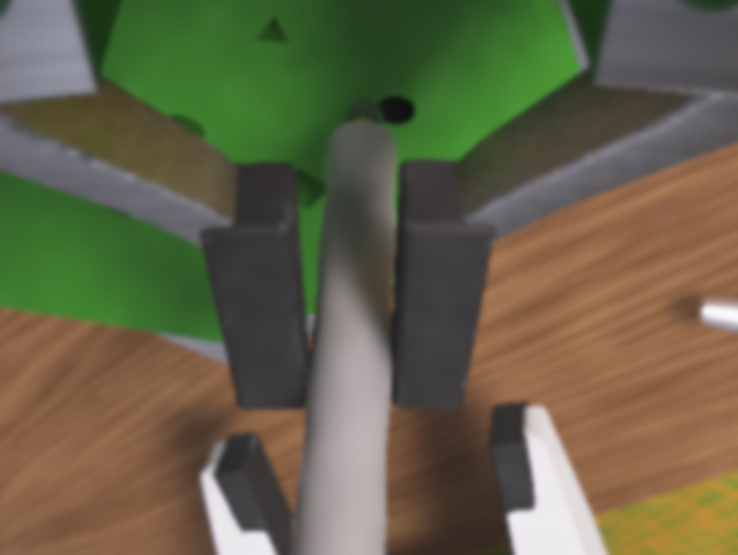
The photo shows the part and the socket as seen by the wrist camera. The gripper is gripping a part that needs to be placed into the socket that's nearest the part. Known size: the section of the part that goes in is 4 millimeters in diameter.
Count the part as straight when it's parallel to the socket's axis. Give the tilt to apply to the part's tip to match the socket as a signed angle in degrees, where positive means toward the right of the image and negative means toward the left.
-2°
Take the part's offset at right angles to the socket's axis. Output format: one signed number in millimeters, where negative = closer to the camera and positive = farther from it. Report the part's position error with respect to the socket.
-2
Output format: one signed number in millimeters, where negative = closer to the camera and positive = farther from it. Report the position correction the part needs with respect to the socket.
2
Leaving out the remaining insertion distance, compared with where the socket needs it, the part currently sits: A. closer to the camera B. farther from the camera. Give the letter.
A
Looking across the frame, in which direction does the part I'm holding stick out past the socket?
To the left.
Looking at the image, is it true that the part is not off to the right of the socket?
Yes
